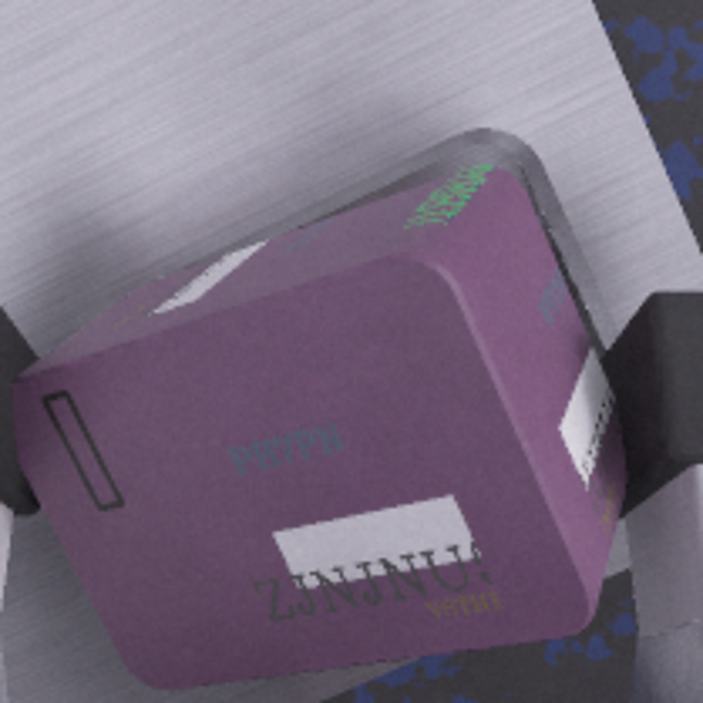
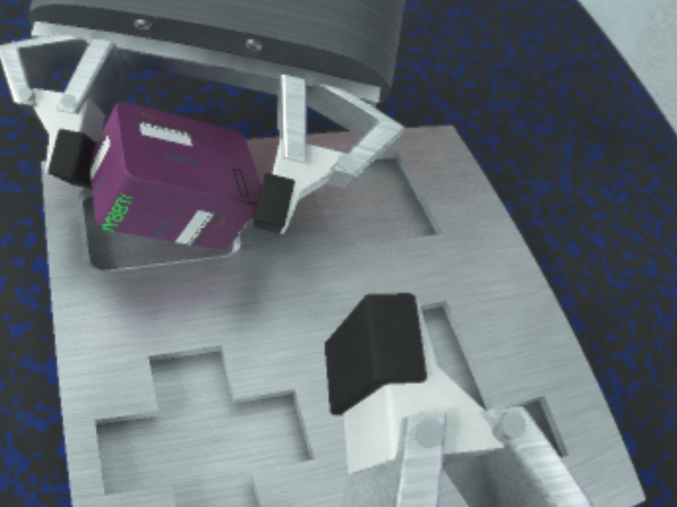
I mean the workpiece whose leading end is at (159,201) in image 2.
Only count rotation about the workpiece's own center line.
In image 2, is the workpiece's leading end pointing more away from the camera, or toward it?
away
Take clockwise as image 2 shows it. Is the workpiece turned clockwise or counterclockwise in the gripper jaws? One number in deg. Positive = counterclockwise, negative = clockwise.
26.5
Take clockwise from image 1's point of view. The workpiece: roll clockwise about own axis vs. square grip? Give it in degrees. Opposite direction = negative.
-26.5
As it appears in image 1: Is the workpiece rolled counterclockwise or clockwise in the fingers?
counterclockwise
